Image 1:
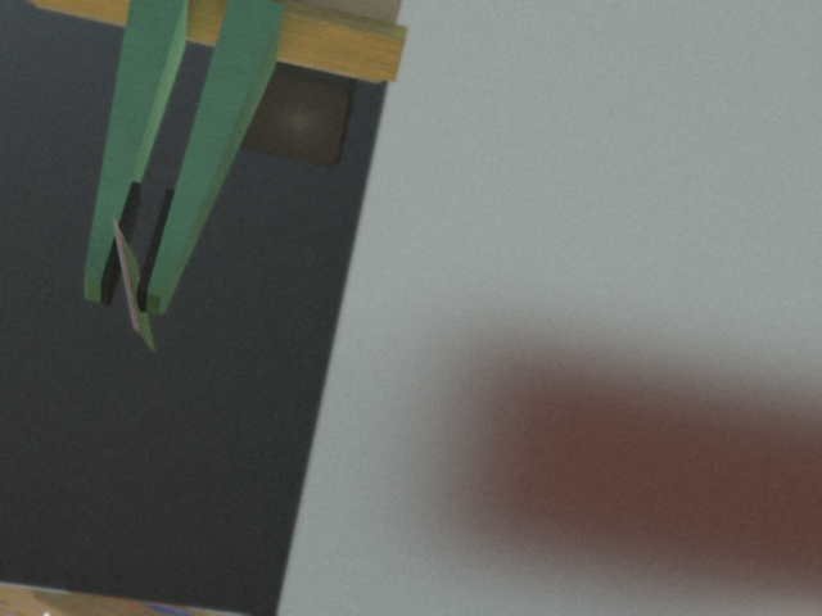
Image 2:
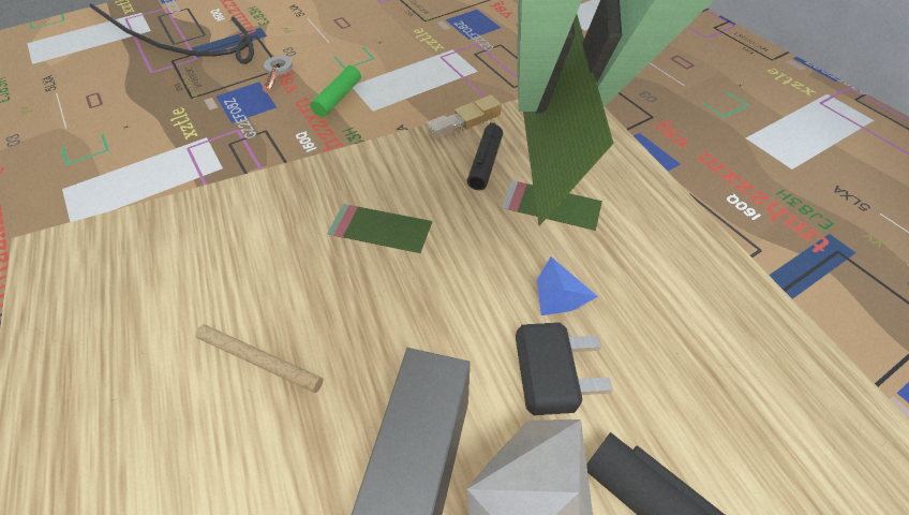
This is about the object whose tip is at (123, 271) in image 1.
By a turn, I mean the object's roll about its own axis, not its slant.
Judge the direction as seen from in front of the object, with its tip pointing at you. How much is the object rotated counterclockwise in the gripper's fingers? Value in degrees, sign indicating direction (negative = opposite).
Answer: 24
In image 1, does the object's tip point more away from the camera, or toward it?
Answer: Toward
